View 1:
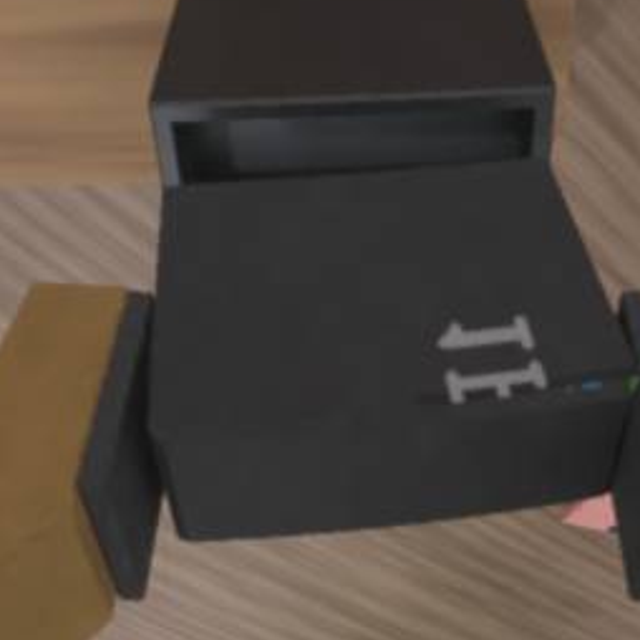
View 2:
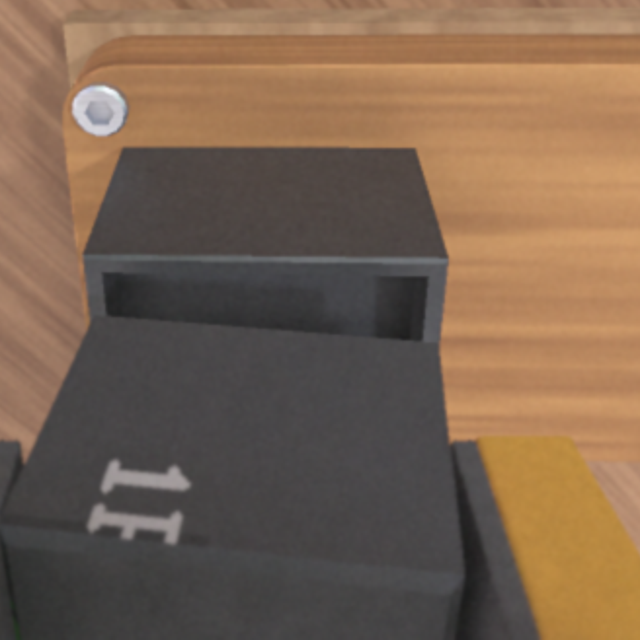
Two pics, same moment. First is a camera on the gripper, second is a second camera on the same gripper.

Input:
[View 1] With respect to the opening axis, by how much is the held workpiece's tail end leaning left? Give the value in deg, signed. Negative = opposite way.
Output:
-4.8

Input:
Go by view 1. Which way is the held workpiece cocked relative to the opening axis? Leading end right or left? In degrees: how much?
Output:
left, 4.8 degrees

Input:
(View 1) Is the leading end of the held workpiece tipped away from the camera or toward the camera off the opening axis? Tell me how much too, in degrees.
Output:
toward, 0.4 degrees

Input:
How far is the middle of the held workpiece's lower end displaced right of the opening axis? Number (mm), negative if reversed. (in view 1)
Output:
0.0

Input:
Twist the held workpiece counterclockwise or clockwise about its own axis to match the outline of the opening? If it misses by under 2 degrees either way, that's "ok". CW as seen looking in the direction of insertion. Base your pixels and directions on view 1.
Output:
ok

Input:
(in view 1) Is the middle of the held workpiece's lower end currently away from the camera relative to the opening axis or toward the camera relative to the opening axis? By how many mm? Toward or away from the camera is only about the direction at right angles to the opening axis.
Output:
toward, 0.2 mm
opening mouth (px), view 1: [355, 179]
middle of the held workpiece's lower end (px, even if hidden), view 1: [357, 228]
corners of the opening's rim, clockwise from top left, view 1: [170, 121], [535, 107], [526, 228], [190, 242]
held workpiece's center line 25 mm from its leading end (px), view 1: [396, 452]
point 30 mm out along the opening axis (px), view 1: [365, 428]
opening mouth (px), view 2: [264, 331]
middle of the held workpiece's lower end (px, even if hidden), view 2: [262, 379]
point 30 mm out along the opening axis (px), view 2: [256, 569]
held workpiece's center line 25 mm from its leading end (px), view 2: [227, 596]
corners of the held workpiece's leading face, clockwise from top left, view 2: [106, 318], [427, 344], [415, 440], [113, 411]
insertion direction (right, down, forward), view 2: [0.05, -0.45, 0.89]
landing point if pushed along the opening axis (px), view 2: [264, 333]
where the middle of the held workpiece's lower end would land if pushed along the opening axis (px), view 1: [355, 177]
